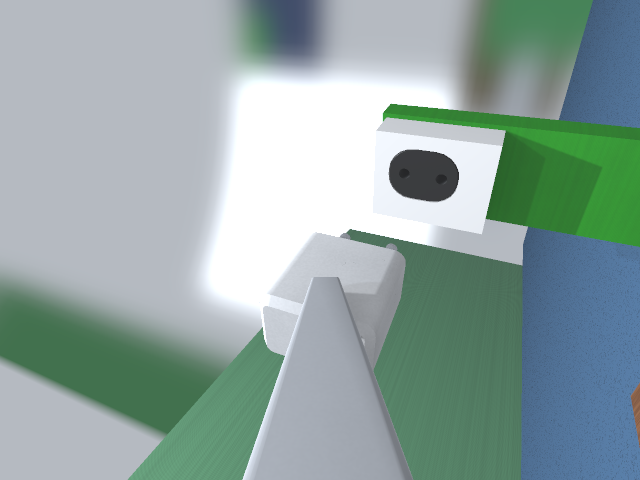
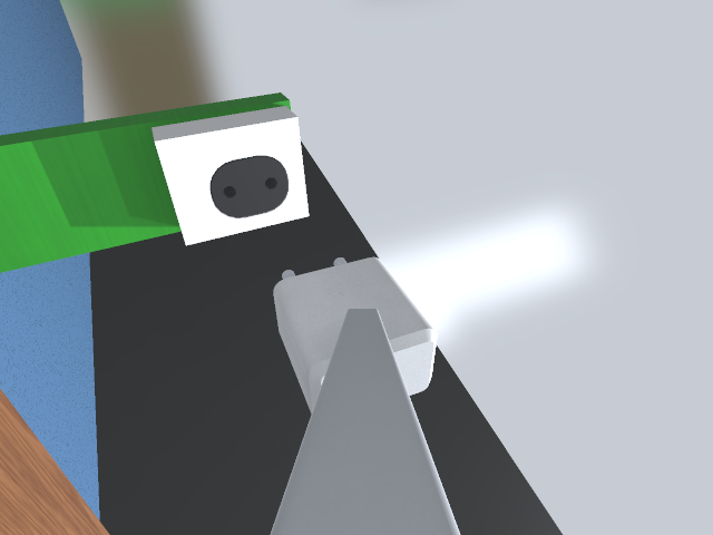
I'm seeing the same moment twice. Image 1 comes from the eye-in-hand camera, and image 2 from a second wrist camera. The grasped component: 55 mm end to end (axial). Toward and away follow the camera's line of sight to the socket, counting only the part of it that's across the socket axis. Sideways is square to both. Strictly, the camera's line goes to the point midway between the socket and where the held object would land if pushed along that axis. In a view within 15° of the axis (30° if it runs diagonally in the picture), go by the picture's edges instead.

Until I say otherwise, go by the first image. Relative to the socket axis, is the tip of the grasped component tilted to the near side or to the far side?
far side
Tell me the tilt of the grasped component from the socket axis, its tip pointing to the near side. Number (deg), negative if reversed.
-2
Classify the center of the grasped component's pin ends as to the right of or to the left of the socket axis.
left
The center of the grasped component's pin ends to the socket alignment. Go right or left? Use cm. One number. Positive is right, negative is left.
0.8
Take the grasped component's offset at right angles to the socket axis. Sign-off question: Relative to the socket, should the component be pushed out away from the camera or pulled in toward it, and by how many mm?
Out away from the camera, 1 mm
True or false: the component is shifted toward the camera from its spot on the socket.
True
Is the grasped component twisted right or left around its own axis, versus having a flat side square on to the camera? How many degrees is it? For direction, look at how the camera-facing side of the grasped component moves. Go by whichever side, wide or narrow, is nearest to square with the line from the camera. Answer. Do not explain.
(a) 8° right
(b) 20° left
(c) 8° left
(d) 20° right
b
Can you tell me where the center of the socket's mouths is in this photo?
[422, 176]
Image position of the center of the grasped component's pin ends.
[368, 242]
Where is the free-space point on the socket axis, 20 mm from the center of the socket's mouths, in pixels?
[413, 195]
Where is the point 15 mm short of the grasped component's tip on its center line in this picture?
[356, 264]
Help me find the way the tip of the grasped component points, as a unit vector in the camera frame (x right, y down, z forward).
[0.39, -0.54, 0.75]
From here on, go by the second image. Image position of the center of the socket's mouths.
[250, 187]
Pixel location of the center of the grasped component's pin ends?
[313, 267]
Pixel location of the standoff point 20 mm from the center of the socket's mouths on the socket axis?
[261, 206]
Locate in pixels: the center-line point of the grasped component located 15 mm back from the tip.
[327, 292]
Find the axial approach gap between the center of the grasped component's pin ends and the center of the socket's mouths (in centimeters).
6.7
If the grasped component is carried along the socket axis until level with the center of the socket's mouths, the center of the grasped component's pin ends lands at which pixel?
[266, 192]
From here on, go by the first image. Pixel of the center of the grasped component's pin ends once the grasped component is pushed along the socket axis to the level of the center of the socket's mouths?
[410, 167]
